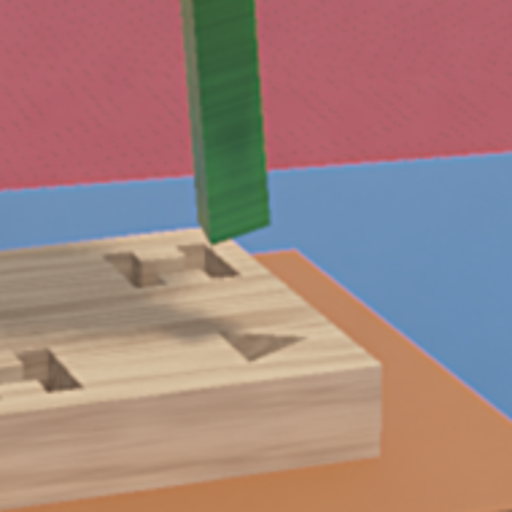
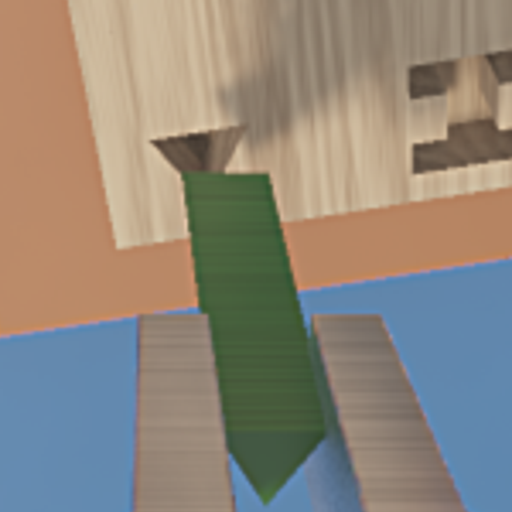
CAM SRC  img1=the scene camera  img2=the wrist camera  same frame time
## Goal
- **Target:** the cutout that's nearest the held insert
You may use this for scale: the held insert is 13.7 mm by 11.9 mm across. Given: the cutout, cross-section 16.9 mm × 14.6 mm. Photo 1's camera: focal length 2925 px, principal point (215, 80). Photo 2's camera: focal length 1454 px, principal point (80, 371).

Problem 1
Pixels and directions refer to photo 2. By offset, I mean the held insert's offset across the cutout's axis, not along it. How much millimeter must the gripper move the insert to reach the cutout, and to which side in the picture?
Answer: 2.4 mm to the left

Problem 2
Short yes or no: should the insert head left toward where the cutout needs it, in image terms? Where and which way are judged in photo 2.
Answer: Yes

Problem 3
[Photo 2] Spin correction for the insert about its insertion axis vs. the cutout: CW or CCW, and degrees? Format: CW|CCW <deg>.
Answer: CCW 10.2

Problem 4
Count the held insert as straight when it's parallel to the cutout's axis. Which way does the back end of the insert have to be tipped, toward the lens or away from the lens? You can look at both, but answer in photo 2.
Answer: Away from the lens

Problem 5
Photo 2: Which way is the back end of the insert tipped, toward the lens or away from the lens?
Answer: Toward the lens

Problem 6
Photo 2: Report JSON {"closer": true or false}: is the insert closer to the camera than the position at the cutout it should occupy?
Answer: {"closer": true}

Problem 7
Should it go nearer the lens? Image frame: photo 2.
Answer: No
